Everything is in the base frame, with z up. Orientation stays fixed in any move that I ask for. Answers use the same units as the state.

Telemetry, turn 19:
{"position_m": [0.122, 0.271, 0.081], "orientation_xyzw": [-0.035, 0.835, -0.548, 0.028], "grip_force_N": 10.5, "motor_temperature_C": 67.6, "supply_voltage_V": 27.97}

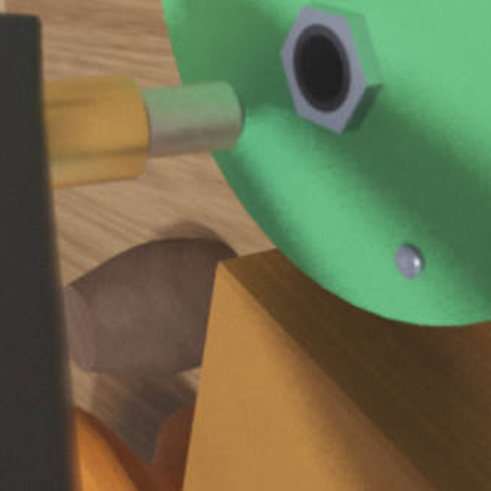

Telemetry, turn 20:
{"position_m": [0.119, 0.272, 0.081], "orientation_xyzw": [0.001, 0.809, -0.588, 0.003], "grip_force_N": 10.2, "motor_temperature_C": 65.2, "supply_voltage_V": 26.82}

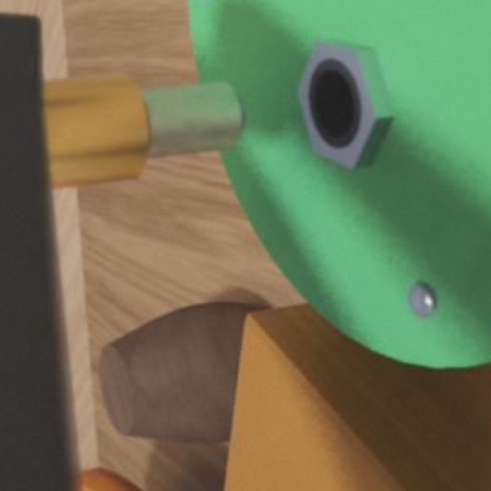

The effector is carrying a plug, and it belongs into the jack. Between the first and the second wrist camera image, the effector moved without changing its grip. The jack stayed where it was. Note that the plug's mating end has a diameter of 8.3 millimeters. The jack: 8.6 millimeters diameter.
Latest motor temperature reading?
65.2 C
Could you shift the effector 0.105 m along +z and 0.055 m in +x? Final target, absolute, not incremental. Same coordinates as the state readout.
[0.174, 0.272, 0.186]
